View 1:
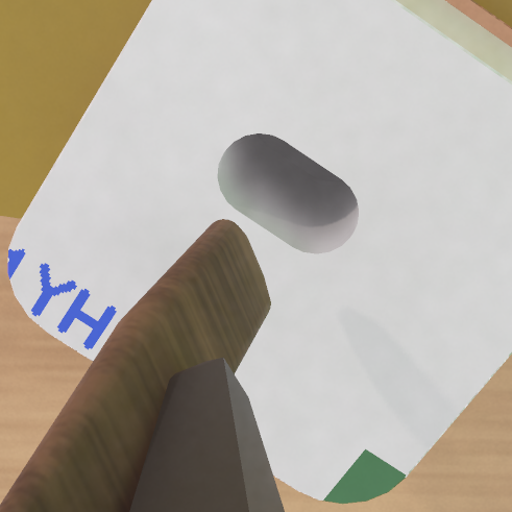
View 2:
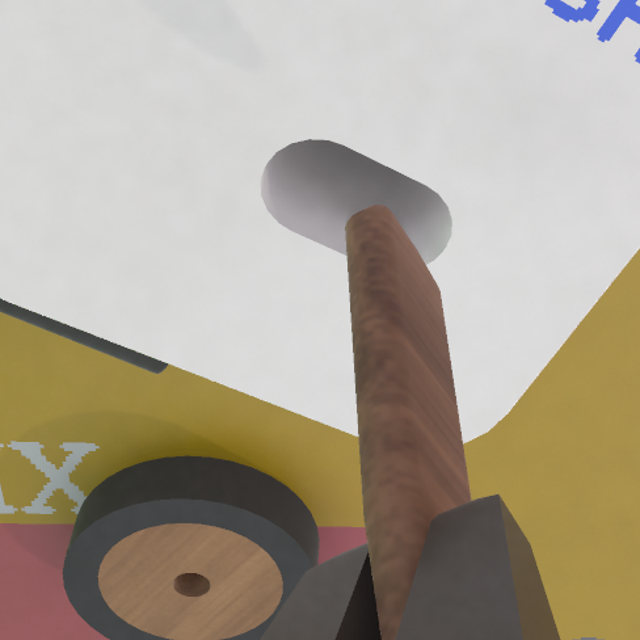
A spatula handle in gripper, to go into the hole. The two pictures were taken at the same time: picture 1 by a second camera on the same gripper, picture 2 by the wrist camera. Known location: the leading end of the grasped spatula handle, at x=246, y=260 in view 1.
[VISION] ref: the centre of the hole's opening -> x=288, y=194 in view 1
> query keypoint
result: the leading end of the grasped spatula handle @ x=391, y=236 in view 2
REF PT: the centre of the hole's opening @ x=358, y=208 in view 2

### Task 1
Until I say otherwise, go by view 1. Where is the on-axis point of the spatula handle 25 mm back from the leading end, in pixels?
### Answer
x=192, y=334
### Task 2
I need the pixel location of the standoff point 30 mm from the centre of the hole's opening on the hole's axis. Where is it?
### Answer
x=259, y=279
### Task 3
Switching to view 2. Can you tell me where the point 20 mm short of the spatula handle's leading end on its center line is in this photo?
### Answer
x=407, y=388
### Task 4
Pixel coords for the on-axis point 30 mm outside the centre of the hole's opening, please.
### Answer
x=345, y=406
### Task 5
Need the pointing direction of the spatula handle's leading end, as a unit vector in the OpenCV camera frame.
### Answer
[-0.17, -0.66, 0.73]
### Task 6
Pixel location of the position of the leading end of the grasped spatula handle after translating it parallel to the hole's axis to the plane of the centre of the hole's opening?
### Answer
x=393, y=166
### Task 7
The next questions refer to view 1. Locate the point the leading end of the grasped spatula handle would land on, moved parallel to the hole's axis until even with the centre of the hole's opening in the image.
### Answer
x=258, y=227
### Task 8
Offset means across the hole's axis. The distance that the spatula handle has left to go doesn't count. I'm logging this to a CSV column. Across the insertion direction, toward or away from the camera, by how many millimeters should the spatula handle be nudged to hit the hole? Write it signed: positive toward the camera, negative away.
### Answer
6
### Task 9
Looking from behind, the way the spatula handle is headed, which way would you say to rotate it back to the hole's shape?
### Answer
Counterclockwise.
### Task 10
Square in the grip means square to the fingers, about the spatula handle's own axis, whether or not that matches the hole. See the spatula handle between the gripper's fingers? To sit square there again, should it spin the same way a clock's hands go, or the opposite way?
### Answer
It should spin the opposite way to a clock's hands, by 3°.
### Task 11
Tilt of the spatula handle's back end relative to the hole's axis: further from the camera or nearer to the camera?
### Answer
nearer
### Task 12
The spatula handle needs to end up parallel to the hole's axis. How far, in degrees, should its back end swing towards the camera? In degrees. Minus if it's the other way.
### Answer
-2
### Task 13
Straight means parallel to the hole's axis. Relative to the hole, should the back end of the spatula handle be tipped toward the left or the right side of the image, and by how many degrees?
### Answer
Toward the right side, 5 degrees
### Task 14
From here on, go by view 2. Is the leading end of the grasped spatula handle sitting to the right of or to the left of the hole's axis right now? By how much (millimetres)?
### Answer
3 mm right
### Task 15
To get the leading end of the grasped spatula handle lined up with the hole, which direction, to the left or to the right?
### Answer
left
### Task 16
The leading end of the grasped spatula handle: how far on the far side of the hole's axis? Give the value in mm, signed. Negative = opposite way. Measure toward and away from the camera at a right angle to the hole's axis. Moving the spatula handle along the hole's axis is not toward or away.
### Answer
-5
